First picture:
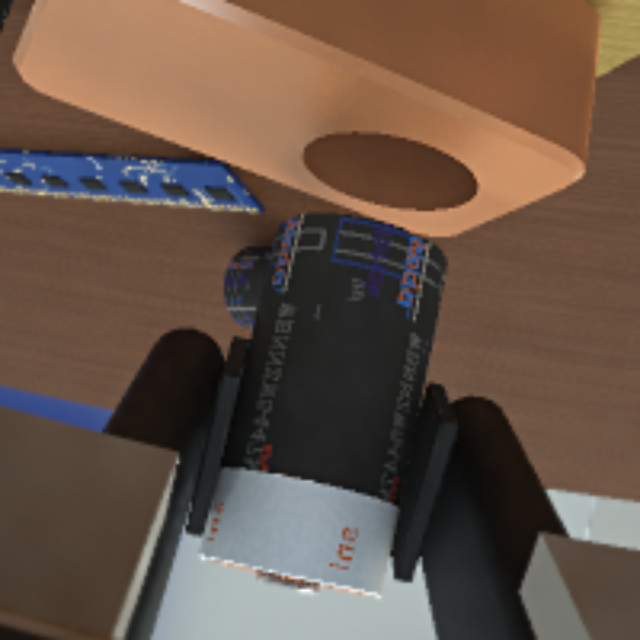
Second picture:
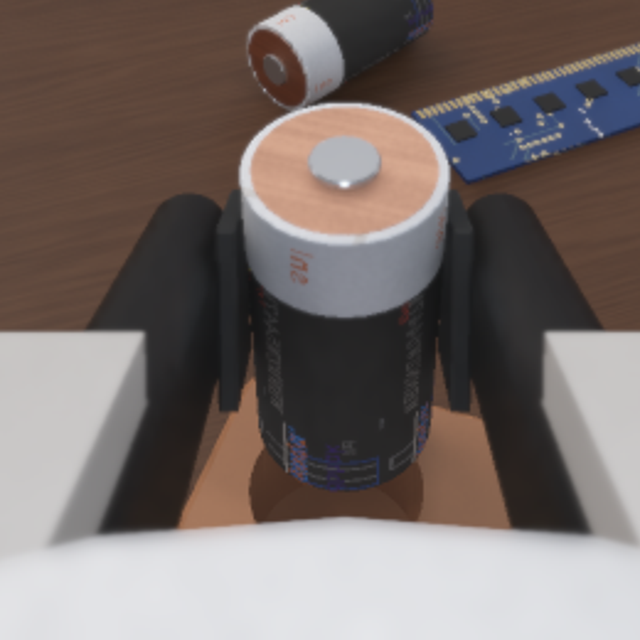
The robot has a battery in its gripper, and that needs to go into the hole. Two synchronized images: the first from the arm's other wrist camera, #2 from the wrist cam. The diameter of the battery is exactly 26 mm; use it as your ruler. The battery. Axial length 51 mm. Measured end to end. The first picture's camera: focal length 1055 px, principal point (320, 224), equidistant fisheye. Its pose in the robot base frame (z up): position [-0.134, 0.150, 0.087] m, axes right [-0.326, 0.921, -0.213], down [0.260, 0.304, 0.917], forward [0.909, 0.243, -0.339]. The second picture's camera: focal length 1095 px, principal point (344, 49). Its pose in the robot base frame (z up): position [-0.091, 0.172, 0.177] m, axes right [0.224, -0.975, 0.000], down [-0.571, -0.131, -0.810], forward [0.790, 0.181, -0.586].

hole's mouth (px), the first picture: (389, 173)
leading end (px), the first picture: (362, 246)
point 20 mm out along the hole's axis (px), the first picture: (362, 301)
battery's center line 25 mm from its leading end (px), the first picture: (327, 408)
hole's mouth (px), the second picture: (336, 486)
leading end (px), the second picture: (344, 414)
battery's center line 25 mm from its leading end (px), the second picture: (344, 302)
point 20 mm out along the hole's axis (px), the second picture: (335, 404)
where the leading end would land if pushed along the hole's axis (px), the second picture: (344, 454)
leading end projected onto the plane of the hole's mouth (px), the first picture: (375, 185)
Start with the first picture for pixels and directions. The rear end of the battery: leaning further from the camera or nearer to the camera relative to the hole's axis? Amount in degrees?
0 degrees
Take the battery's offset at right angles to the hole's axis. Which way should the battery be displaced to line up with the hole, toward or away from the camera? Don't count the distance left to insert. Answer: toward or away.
toward
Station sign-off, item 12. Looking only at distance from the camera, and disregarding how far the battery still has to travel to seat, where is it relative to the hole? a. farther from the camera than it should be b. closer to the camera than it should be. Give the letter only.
a
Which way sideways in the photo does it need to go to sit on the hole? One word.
right
